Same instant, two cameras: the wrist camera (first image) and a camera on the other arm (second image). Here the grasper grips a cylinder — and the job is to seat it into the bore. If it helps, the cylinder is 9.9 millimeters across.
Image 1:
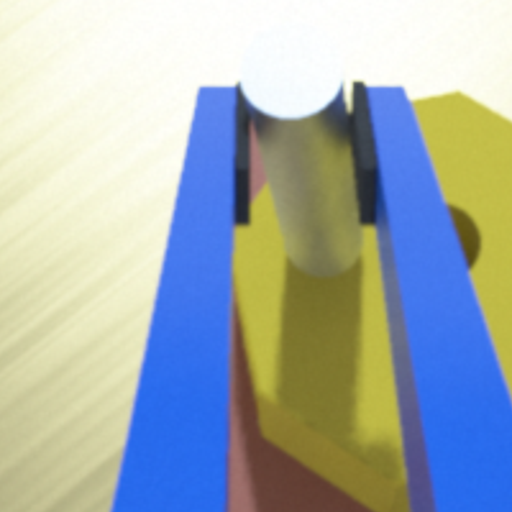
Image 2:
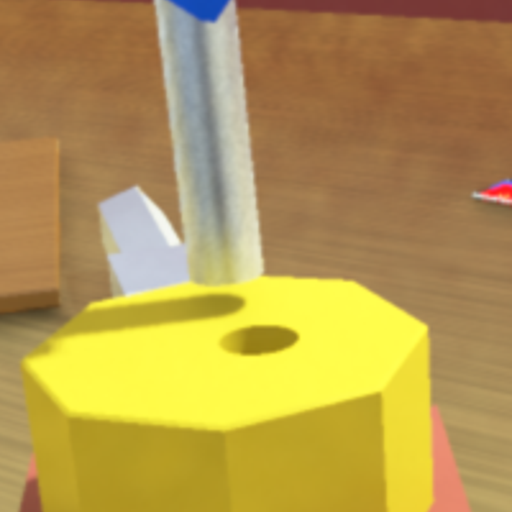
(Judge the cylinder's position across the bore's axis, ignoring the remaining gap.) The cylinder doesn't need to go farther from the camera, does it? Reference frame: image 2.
No, it doesn't.
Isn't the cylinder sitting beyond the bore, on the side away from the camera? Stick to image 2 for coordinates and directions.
Yes
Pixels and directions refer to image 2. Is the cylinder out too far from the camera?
Yes
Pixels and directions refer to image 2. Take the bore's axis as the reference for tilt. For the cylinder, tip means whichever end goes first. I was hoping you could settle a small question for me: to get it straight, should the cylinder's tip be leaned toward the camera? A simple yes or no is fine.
No
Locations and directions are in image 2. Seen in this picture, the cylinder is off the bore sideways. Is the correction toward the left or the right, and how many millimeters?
Toward the right, 3.5 mm
